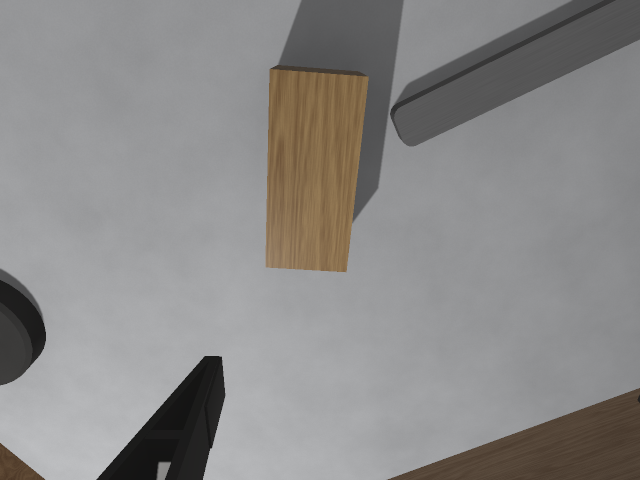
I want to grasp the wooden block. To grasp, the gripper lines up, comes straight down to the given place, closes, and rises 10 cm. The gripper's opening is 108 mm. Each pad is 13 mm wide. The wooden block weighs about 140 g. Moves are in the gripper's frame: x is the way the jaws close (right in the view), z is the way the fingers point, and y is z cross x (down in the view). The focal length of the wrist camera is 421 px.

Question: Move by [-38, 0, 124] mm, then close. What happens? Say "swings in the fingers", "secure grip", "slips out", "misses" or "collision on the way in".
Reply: misses

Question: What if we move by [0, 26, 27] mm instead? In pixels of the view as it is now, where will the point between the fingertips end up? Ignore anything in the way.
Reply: [405, 381]

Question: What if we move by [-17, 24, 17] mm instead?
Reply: [356, 397]

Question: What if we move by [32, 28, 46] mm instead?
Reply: [477, 349]

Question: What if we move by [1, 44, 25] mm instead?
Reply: [404, 424]
